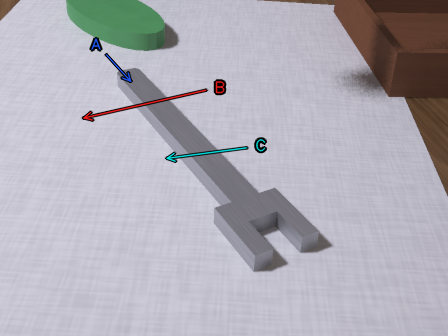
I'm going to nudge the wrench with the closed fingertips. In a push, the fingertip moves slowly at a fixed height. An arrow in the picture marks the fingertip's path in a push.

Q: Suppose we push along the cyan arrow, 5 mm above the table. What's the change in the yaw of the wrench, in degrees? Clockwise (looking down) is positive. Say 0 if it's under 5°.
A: 0
